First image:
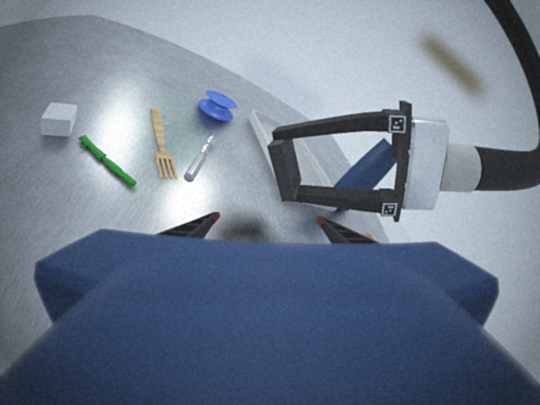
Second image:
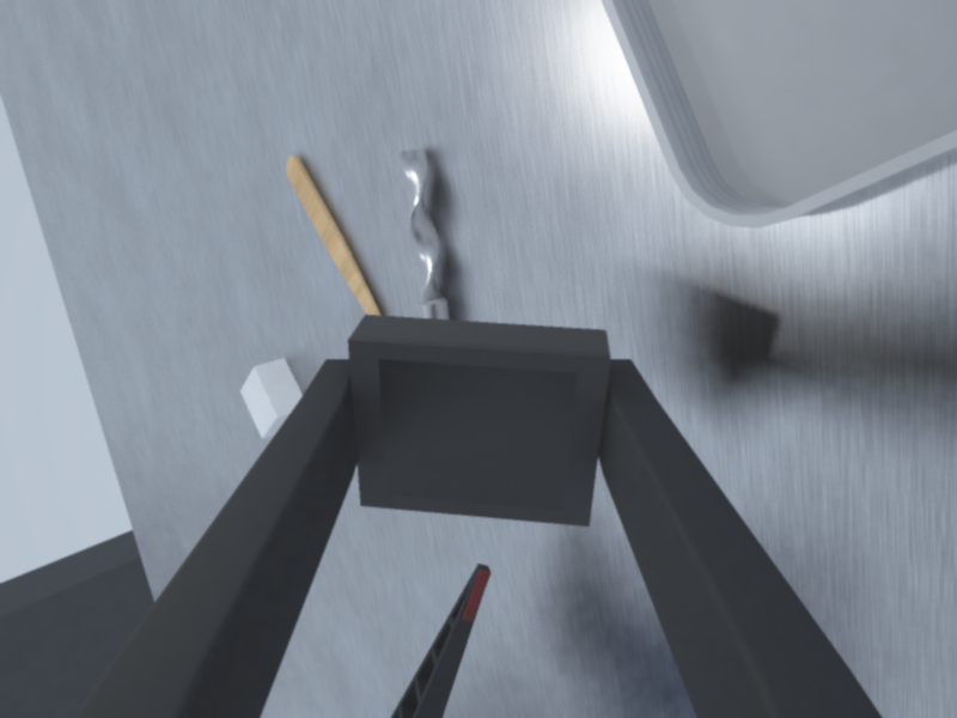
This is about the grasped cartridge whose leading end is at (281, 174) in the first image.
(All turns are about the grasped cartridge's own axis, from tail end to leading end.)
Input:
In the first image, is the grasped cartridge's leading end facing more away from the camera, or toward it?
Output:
toward
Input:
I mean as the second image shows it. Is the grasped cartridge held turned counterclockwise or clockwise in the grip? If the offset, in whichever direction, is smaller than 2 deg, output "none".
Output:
clockwise
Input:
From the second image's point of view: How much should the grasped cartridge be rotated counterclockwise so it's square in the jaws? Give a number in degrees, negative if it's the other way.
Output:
6
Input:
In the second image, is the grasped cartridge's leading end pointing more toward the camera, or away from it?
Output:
away
